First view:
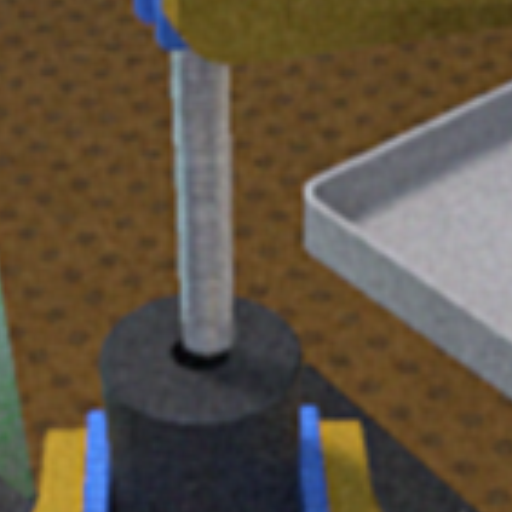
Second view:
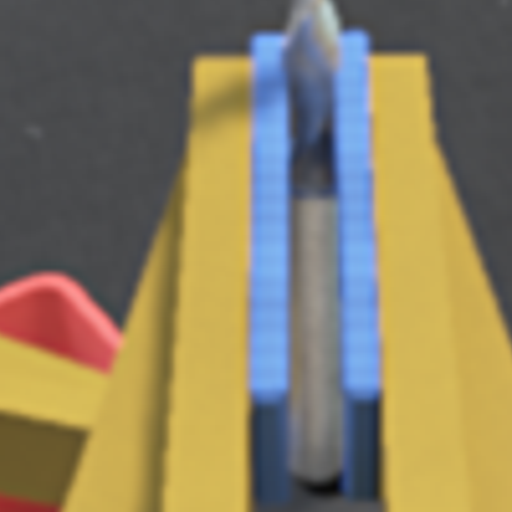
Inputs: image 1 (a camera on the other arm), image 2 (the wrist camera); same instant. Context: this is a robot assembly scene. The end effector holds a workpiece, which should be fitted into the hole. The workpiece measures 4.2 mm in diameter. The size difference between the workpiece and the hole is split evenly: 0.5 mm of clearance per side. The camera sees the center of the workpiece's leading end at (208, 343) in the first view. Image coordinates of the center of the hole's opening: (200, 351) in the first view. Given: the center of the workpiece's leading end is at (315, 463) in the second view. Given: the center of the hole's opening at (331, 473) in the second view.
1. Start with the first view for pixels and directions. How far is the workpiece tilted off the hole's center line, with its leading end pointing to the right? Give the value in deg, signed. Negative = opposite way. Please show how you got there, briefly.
Leading end at (208, 343)
20 mm back along its center line: (201, 123)
If it were straight, that would be at (203, 137)
The difference has a component of 0.6 px to the left
At about 13.24 px/mm, that's 0.6 / 13.24 = 0.0 mm
Its back end leans asin(0.0 / 20) = 0° that way
Answer: 0

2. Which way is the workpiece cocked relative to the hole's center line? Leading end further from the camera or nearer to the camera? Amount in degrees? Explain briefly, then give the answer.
If it were straight, the workpiece would be seen about 50° from end-on
It's seen about 57° from end-on
Its back end leans 57 - 50 = 7° further from the camera, so its leading end points nearer to the camera
Answer: 7° nearer

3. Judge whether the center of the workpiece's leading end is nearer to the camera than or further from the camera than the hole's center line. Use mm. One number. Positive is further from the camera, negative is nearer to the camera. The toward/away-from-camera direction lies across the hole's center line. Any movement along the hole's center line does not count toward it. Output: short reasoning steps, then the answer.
The first view: leading end at (208, 343), hole at (200, 351)
The second view: leading end at (315, 463), hole at (331, 473)
Let g be the gap along the axis, d the offset away from the first view's camera, and s the offset to the right in the first view
s ≈ 0.7 mm
In the first view it looks 0.7 mm out along the axis: 0.77 g + 0.64 d = 0.7
In the second view it looks -1.0 mm across the axis (right is positive): 0.92 d - 0.39 s = -1.0
Solving: g = 1.6 mm, d = -0.8 mm
Answer: -0.8
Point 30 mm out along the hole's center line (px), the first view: (191, 31)
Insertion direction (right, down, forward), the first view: [0.03, 0.73, 0.68]
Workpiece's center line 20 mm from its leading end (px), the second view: (312, 262)
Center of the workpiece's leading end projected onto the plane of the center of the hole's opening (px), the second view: (318, 478)
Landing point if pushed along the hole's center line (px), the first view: (208, 358)

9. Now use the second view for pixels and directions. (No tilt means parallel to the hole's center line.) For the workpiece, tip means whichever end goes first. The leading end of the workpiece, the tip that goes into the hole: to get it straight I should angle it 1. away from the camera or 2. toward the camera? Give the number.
2

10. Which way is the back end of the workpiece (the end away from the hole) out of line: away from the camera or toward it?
Toward it
